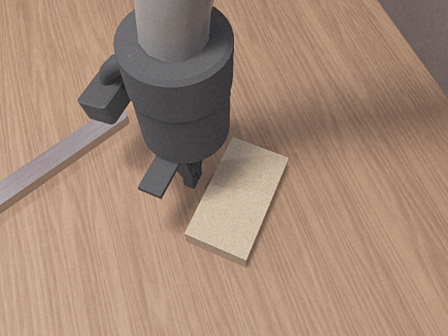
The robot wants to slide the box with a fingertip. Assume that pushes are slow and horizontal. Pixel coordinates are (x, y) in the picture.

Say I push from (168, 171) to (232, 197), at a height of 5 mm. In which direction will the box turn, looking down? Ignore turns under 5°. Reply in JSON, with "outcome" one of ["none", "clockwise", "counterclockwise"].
{"outcome": "none"}
